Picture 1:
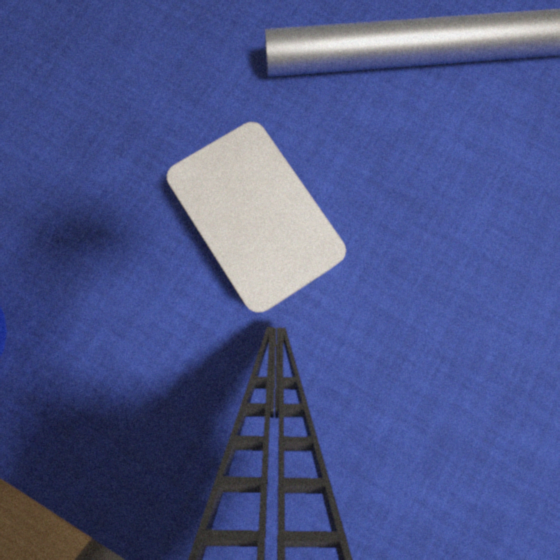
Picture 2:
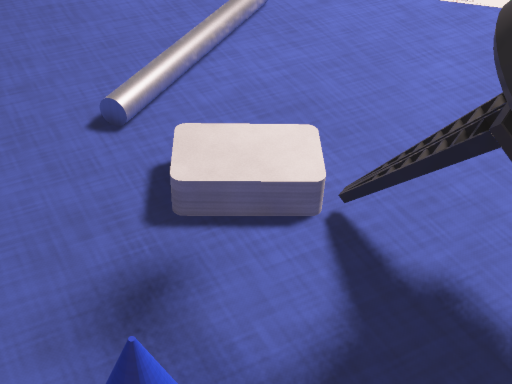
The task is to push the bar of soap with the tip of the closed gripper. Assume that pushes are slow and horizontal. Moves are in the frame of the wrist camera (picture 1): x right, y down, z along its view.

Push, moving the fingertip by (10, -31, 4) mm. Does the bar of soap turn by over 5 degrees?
Yes.

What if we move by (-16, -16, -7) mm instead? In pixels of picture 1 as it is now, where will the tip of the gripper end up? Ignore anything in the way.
(239, 298)

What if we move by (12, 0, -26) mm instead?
(306, 345)
